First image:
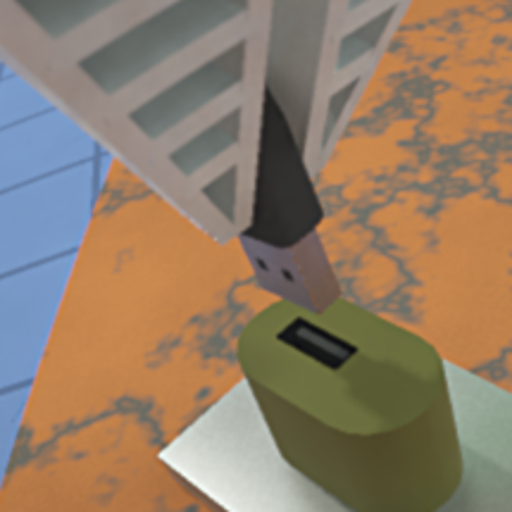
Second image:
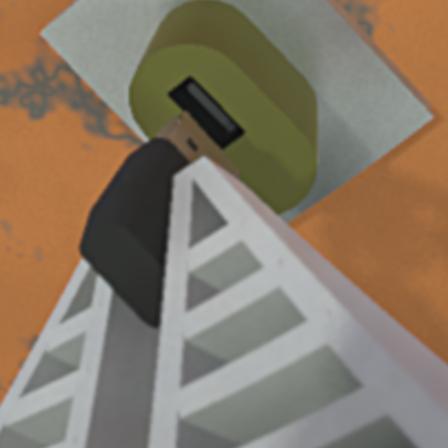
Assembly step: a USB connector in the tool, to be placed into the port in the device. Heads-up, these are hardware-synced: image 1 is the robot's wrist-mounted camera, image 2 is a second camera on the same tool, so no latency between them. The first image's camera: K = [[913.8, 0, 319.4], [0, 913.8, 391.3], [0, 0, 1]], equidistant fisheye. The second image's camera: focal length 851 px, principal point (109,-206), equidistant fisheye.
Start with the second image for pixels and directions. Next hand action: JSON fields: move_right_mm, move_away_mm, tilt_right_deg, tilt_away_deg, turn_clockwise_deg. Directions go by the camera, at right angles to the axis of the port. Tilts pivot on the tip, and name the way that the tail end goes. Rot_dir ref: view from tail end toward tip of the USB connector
{"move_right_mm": -0.7, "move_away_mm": -0.5, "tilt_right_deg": 5, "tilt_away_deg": 2, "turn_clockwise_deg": -1}
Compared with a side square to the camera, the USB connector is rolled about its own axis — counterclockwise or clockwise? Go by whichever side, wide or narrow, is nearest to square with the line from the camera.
clockwise
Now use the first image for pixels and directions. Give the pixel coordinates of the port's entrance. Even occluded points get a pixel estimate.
(316,342)
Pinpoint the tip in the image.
(301,292)
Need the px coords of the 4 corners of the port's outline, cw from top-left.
(274,337), (298,315), (360,348), (335,371)
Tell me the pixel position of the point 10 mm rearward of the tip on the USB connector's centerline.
(275,233)
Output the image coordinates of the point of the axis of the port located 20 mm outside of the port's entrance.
(277,232)
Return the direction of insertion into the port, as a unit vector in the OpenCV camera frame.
[0.24, 0.65, 0.72]
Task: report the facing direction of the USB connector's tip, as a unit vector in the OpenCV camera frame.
[0.32, 0.67, 0.67]
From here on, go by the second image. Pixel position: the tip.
(201,150)
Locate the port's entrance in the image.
(206,113)
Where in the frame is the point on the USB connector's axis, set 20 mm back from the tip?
(165,221)
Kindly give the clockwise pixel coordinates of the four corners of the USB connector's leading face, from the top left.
(161,127), (185,109), (241,172), (216,189)
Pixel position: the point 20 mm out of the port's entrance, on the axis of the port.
(186,181)
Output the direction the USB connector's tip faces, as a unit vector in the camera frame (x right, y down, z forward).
[0.30, -0.04, 0.95]
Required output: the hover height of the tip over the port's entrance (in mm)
10
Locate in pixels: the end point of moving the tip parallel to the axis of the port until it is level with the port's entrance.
(210,117)
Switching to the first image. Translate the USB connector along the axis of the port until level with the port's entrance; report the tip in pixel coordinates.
(320,345)
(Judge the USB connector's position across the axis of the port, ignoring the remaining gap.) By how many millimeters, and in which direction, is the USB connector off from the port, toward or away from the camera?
1 mm toward the camera
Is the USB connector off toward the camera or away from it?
toward
